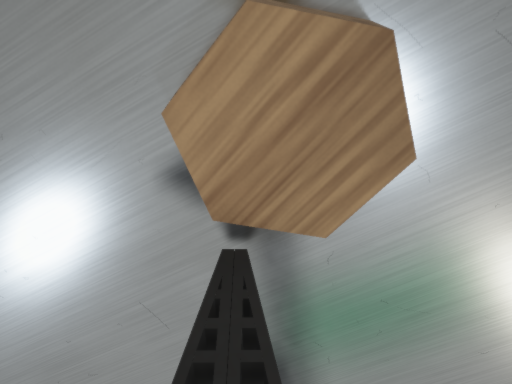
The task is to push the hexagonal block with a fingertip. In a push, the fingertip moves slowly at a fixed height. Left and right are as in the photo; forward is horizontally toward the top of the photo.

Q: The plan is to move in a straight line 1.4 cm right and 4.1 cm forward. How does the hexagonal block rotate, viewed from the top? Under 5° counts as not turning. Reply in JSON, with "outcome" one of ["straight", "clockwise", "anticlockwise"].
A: {"outcome": "straight"}
